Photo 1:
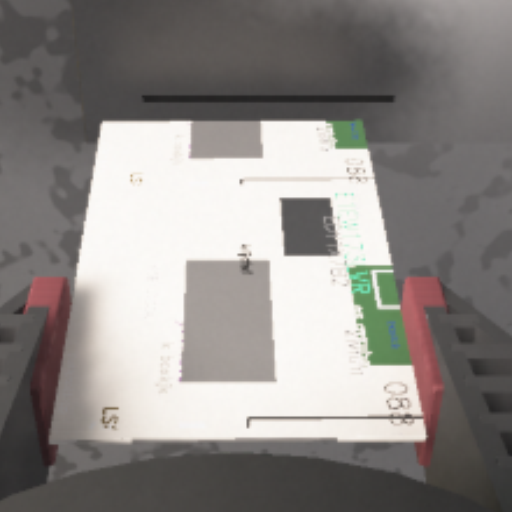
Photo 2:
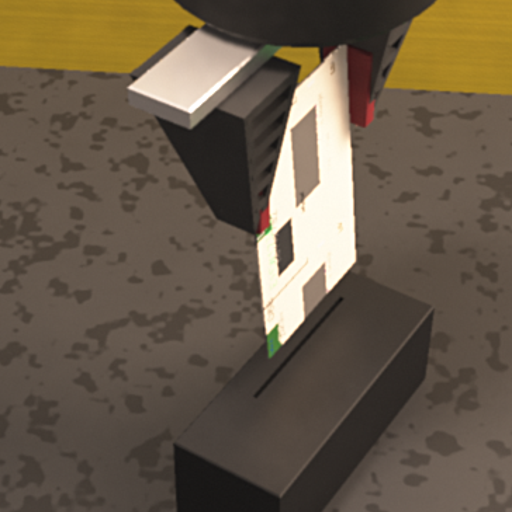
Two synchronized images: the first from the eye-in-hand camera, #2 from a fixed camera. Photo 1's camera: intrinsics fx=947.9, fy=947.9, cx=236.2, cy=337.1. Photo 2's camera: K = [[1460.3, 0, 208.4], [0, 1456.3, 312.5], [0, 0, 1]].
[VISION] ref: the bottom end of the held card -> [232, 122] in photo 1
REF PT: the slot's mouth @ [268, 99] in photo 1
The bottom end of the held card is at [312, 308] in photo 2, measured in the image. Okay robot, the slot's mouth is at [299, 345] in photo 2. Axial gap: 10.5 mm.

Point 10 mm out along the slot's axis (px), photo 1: [269, 119]
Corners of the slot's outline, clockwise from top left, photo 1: [146, 95], [391, 95], [390, 102], [146, 102]
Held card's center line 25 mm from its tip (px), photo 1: [233, 192]
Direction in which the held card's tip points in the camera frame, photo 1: [-0.01, -0.69, 0.72]
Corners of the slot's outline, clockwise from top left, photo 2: [339, 298], [343, 299], [258, 396], [254, 394]
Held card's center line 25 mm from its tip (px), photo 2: [308, 249]
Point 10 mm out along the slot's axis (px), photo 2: [300, 324]
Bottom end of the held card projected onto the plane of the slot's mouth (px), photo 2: [311, 331]
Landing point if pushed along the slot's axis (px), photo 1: [232, 100]
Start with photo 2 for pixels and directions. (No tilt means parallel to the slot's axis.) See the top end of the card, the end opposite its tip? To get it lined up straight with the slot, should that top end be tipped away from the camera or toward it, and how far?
Toward the camera, 2 degrees.
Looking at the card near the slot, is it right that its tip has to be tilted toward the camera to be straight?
No
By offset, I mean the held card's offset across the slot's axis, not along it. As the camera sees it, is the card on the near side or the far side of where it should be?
the far side
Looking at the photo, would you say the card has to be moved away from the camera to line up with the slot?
No
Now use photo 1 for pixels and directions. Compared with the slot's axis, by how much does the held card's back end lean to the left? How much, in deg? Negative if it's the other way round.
-1
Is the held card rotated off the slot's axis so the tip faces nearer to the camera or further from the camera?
Nearer
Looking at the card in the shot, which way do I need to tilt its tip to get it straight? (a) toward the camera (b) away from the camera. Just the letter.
b
